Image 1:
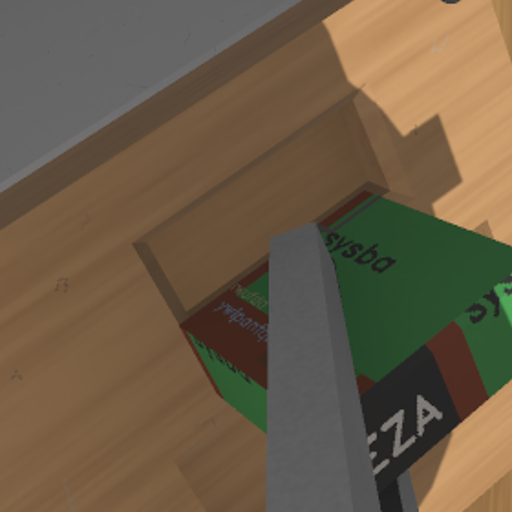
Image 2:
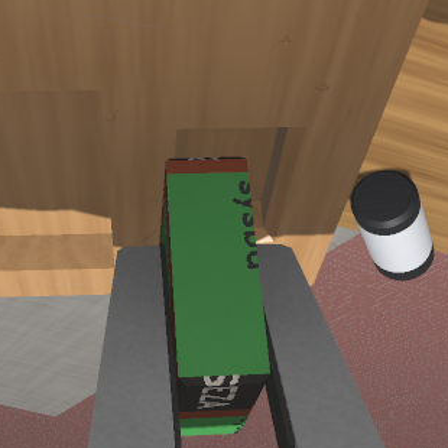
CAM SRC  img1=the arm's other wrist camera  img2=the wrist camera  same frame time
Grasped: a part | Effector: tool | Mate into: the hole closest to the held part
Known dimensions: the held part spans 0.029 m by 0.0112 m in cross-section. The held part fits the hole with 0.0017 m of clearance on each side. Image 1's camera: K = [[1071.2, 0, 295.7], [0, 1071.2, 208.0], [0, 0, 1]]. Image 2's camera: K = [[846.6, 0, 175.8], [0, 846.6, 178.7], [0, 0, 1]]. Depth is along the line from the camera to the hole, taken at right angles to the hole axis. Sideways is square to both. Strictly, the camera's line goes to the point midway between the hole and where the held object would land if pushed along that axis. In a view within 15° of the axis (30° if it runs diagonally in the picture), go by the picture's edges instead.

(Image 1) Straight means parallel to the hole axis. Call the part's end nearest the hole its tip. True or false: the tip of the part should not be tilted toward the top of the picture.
False
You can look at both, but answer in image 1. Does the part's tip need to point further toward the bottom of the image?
No
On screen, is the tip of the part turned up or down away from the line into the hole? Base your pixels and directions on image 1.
down
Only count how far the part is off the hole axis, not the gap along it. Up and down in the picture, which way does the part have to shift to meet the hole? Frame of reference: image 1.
Up
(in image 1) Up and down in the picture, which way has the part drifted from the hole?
Down
